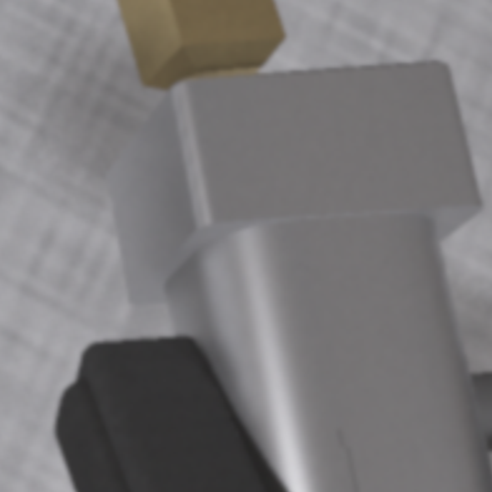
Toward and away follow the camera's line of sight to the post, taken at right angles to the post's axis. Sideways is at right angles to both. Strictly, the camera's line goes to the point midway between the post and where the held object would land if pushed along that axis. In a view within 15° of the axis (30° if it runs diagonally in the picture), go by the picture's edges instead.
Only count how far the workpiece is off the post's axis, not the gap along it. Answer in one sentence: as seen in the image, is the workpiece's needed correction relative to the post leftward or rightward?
Its needed correction is leftward.
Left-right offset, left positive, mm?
-2 mm
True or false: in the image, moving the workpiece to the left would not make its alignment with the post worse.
True
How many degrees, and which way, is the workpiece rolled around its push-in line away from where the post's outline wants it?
10° counterclockwise.
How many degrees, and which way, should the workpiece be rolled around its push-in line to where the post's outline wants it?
10° clockwise.
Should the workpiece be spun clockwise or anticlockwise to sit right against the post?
clockwise
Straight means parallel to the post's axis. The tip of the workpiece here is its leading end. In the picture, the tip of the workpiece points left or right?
right
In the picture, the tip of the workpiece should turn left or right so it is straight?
left
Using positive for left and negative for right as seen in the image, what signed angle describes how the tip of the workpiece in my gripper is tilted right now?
-5°
